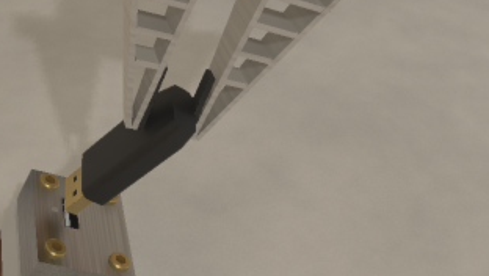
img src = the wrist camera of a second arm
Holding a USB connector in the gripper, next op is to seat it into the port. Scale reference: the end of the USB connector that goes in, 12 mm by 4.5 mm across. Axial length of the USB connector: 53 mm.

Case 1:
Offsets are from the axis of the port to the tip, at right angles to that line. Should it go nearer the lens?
No
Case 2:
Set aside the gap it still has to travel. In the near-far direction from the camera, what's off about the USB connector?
It's too near the camera.
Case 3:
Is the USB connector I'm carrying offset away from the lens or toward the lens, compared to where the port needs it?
It's offset toward the lens.
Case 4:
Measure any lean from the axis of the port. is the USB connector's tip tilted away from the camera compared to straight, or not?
yes
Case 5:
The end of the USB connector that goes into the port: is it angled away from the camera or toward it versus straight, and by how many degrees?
Away from the camera, 5.3°
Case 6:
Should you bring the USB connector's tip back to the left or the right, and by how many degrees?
The right, 16.5°
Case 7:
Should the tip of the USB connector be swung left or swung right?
It should be swung right.
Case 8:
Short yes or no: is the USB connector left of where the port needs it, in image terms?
Yes
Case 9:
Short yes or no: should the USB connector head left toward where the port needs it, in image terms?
No
